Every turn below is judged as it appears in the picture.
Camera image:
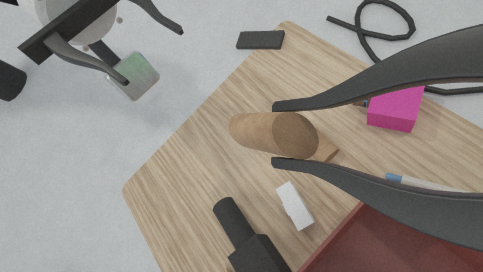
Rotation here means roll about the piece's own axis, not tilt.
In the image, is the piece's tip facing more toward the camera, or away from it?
away
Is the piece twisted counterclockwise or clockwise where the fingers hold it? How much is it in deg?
clockwise, 27°
